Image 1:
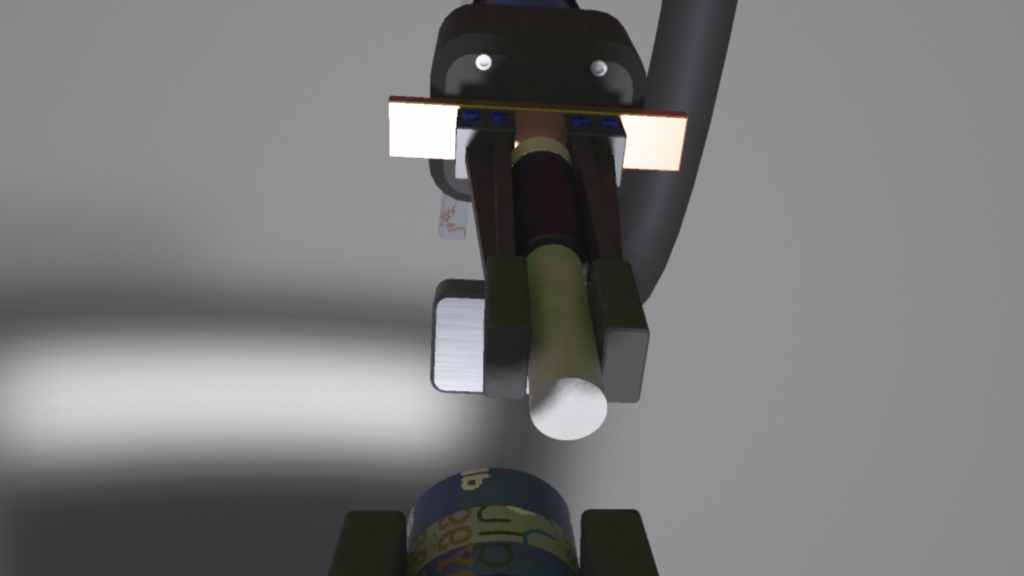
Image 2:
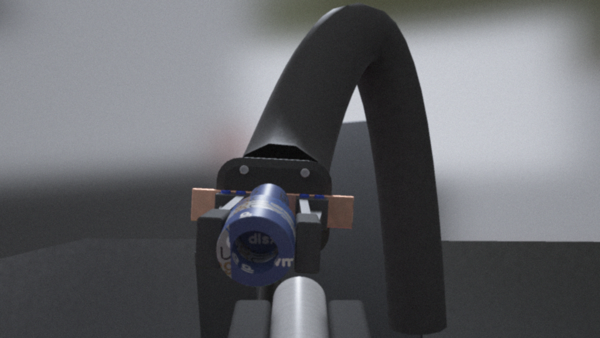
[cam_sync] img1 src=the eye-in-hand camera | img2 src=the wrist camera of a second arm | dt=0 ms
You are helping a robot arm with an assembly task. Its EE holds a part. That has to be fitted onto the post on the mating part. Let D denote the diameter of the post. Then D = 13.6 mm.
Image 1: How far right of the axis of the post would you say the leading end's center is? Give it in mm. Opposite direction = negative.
-14
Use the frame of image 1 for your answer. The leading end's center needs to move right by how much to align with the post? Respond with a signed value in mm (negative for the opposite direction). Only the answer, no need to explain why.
14
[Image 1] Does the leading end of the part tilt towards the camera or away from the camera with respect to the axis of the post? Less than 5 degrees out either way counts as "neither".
neither
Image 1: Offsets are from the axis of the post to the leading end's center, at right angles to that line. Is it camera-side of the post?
Yes.
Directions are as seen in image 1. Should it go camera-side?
No.
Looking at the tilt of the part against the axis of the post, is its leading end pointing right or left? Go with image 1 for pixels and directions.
Left
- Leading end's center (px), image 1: [489, 528]
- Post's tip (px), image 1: [568, 409]
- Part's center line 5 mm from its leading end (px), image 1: [491, 553]
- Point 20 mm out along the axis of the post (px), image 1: [577, 487]
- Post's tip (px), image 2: [299, 300]
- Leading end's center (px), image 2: [254, 252]
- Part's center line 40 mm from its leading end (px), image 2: [267, 206]
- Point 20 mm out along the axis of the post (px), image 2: [299, 266]
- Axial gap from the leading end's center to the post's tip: 29 mm
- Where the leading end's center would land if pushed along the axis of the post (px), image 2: [245, 299]
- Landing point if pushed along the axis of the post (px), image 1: [490, 408]
